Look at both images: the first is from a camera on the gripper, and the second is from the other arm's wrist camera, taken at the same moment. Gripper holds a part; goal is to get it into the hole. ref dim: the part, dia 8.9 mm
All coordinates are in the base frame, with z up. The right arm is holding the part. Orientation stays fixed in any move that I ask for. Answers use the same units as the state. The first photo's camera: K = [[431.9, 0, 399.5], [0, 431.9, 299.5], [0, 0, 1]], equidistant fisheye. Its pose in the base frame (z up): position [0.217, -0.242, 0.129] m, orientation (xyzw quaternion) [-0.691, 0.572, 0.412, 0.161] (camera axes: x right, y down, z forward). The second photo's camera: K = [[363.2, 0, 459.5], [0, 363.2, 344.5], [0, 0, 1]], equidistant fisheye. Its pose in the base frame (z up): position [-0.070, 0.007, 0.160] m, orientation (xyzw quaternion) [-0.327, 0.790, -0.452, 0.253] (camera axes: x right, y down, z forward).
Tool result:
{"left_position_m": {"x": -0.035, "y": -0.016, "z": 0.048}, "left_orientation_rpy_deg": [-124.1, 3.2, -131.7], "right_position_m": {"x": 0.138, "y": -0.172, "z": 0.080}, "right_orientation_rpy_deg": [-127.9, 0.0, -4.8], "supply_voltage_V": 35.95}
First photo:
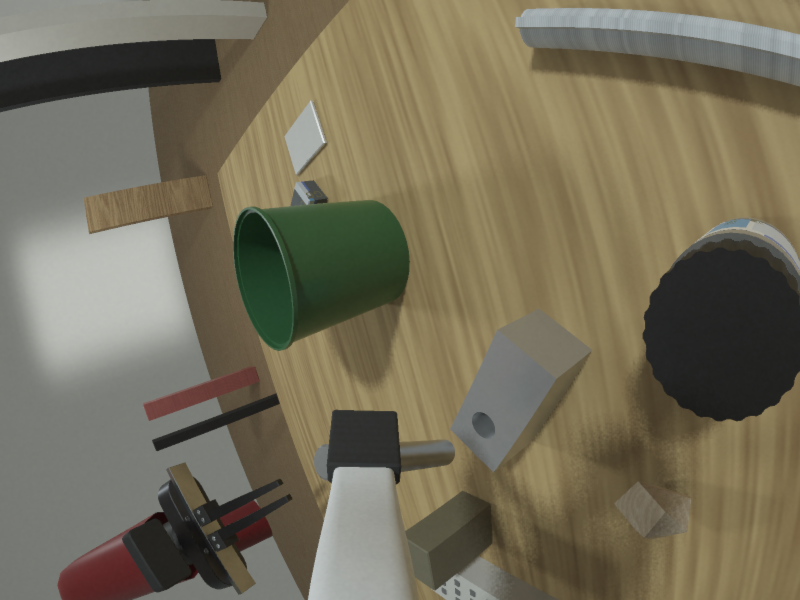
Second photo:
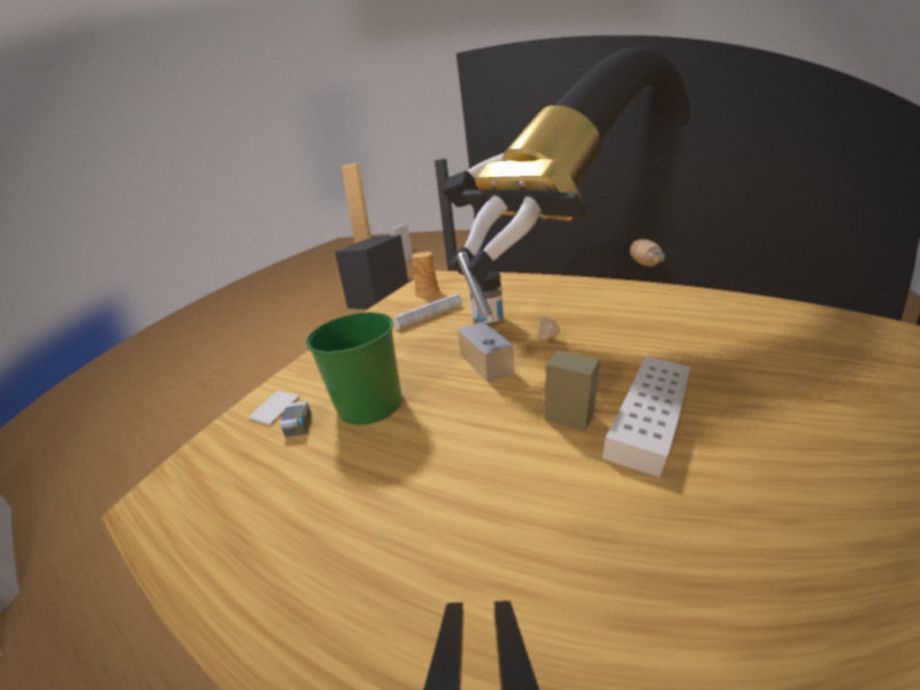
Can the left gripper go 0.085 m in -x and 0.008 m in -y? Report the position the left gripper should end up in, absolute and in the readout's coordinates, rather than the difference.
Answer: {"x": -0.120, "y": -0.024, "z": 0.048}
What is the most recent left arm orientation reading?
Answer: [-124.1, 3.2, -131.7]
